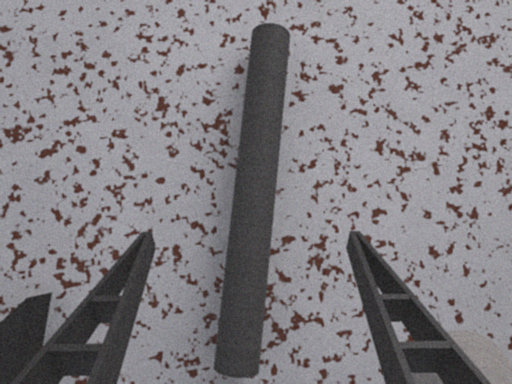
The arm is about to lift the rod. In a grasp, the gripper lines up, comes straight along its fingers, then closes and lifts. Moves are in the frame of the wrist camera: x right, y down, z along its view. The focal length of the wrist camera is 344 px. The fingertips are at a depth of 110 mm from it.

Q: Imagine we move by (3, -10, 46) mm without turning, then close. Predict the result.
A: It slips out of the fingers as they lift.

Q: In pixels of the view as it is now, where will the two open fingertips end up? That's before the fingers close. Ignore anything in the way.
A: (189, 203) and (326, 203)

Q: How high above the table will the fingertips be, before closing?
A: 20 mm

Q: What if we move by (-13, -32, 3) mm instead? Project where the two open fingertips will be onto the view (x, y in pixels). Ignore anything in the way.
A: (117, 141) and (307, 142)

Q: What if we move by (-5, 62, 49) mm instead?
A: (175, 360) and (309, 358)

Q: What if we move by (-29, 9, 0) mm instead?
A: (64, 269) and (258, 268)

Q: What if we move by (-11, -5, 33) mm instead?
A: (150, 216) and (300, 215)
